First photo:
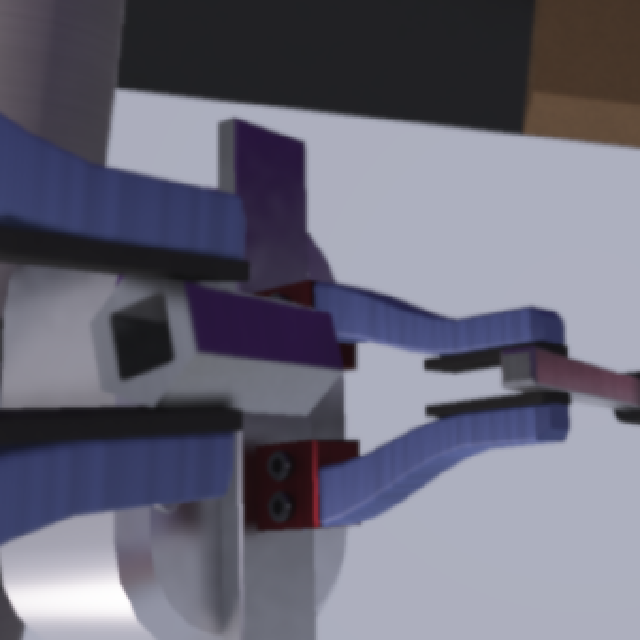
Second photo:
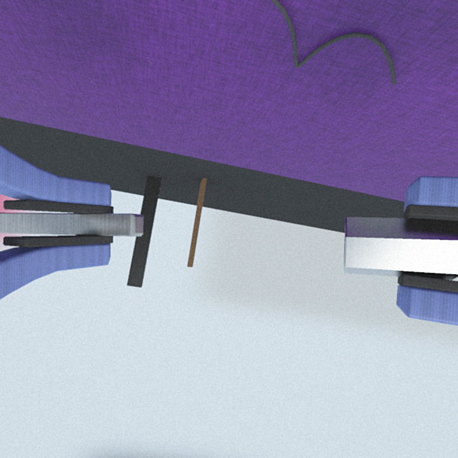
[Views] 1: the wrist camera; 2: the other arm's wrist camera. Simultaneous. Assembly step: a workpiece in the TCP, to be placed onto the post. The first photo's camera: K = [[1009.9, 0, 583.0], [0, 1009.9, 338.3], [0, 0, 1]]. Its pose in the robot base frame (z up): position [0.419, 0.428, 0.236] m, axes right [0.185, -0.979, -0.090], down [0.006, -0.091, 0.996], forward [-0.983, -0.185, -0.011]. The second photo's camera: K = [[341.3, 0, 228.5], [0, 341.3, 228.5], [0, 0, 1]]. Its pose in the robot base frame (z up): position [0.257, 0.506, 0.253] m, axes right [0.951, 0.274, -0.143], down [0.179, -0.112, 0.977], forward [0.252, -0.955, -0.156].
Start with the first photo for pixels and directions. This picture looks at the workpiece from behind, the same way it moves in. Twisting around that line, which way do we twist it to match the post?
Clockwise.
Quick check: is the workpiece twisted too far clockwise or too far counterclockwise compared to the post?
counterclockwise
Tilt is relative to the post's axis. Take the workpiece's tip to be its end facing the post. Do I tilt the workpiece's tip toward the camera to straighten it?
No.
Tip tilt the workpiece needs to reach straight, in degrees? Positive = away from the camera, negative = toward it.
+3°
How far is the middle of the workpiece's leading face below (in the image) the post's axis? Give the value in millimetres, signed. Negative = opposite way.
4.8
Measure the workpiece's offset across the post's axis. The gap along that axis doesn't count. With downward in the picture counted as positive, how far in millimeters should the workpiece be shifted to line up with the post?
-4.8 mm
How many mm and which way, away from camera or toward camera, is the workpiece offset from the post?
2.3 mm away from the camera.
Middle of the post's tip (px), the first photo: (516,367)
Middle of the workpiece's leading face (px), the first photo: (297,358)
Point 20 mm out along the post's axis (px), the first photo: (462,353)
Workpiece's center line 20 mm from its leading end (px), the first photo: (159,339)
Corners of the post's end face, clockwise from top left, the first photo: (501,352), (530,349), (532,381), (502,384)
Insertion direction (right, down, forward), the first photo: [0.33, 0.12, 0.94]
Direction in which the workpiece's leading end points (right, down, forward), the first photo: [0.38, 0.10, 0.92]
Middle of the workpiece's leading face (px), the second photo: (344,245)
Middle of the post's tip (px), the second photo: (139,225)
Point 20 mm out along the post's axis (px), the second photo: (206,226)
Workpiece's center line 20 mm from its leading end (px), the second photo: (443,249)
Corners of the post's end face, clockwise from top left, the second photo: (134,215), (144,216), (143,234), (134,234)
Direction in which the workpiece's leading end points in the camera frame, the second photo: [-0.95, -0.03, 0.31]
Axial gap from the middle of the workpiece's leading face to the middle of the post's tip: 54.7 mm
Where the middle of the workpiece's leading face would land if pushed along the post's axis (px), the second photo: (132,239)
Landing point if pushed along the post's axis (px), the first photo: (497,393)
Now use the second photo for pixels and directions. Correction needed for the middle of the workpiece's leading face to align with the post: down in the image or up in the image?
Up
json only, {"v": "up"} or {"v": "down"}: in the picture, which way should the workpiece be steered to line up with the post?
{"v": "up"}
